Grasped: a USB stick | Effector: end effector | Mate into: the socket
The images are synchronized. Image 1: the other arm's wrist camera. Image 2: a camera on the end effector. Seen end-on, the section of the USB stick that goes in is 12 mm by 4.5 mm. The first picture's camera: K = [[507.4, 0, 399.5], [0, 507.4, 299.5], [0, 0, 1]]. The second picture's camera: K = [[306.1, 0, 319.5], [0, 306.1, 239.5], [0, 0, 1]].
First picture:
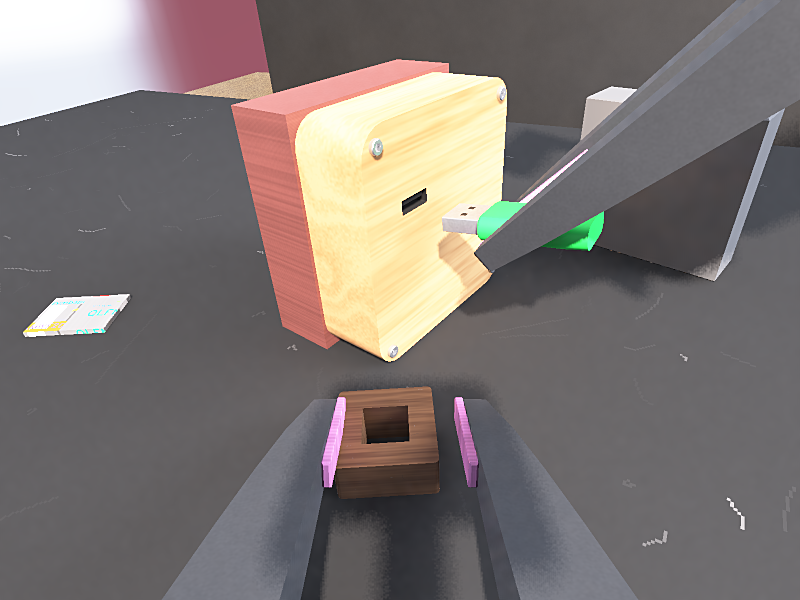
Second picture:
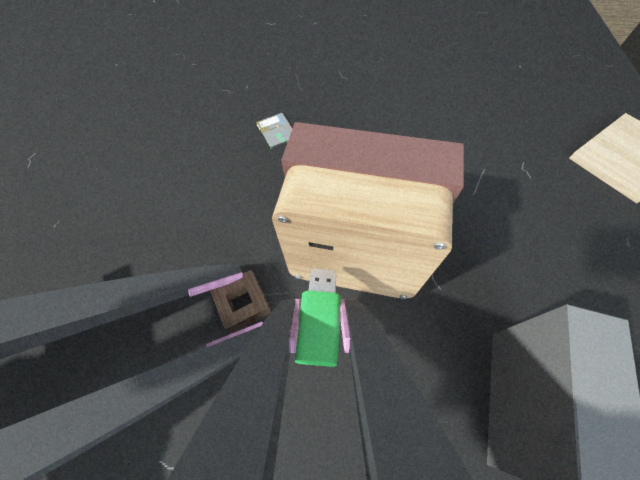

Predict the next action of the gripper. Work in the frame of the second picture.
Tilt the USB stick's tail end 7° to the left and 7° away from the viewer, pivoting on its tip. Shift the USB stick 3.9 mm to the left and 3.4 mm toward the viewer. Then slide it straight in.
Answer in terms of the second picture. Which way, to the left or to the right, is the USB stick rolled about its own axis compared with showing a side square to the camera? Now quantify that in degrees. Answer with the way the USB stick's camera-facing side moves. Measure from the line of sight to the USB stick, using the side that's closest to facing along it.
1° left
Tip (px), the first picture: x=451, y=217
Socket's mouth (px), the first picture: x=414, y=201
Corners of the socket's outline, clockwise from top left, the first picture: x=401, y=201, x=426, y=187, x=426, y=201, x=402, y=216
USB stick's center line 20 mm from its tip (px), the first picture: x=515, y=222
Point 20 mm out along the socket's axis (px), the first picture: x=471, y=216
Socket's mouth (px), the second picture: x=321, y=246
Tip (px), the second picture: x=323, y=271
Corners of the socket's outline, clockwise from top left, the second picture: x=308, y=241, x=333, y=246, x=333, y=250, x=308, y=246
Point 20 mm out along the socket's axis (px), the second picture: x=311, y=285
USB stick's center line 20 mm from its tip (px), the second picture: x=320, y=311
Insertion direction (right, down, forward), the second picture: [0.21, -0.87, 0.45]
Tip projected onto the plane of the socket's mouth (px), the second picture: x=328, y=251
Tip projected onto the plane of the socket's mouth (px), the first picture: x=422, y=209
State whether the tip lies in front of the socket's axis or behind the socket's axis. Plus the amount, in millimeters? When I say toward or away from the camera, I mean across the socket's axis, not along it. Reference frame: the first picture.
4.9 mm behind
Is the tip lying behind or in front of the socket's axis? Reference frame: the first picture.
Behind
